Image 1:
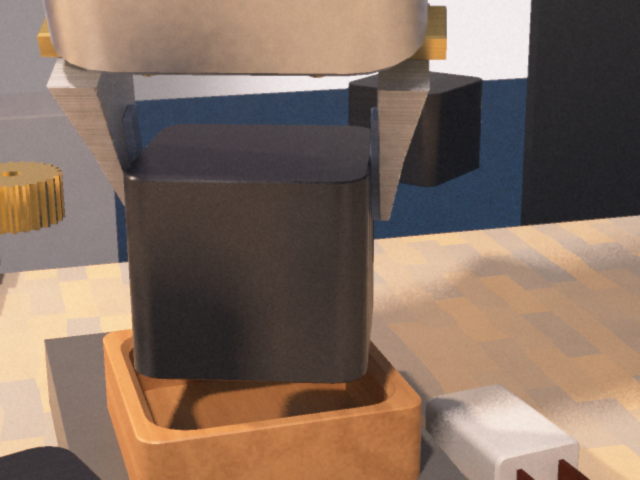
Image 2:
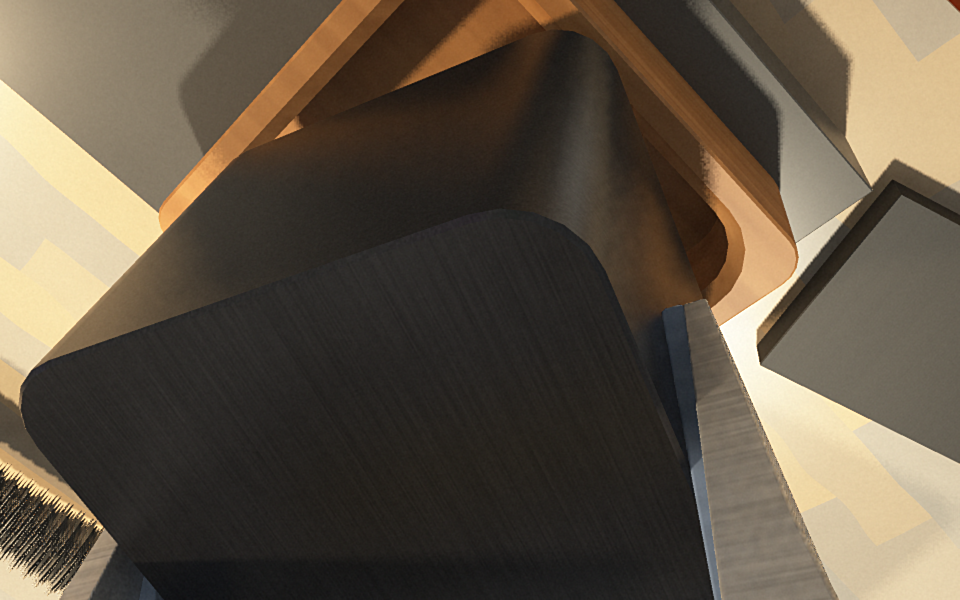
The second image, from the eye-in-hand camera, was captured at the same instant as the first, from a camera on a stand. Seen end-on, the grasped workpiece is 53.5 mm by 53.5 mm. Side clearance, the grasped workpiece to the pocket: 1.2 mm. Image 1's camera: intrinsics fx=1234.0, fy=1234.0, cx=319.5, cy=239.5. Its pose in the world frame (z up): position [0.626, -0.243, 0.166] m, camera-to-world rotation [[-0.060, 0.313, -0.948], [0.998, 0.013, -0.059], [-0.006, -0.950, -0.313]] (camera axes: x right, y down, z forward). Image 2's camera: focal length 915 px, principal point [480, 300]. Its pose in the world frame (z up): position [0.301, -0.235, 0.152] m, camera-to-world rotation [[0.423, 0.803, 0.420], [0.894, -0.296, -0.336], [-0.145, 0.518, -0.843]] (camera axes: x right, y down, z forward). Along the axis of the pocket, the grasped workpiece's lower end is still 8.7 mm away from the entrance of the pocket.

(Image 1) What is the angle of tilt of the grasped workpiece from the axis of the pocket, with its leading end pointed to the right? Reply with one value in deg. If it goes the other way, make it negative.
0

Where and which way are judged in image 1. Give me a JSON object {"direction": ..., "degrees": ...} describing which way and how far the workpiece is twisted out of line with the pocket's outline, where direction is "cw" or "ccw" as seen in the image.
{"direction": "cw", "degrees": 21}

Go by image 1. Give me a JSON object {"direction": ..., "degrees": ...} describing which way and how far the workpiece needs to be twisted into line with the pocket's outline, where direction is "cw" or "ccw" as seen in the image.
{"direction": "ccw", "degrees": 21}

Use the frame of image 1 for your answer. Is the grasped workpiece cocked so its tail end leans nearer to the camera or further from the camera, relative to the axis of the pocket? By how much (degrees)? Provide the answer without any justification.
0 degrees

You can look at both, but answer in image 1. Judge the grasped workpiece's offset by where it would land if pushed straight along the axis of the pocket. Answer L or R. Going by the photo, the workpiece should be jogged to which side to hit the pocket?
L

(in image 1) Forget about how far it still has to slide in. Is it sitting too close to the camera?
Yes

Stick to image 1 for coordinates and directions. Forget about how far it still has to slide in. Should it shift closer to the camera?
No
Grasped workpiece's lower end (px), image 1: [260, 336]
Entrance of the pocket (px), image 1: [252, 365]
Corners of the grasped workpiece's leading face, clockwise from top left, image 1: [173, 294], [374, 299], [365, 385], [128, 379]
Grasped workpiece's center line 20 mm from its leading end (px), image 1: [258, 258]
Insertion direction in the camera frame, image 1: [0.01, 0.95, 0.31]
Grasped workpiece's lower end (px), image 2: [474, 278]
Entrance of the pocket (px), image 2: [463, 243]
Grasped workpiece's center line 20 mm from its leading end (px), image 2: [447, 367]
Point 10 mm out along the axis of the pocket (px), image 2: [451, 278]
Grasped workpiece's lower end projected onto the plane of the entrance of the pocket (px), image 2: [483, 247]
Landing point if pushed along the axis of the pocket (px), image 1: [261, 368]

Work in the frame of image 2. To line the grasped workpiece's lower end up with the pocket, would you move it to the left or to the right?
Left
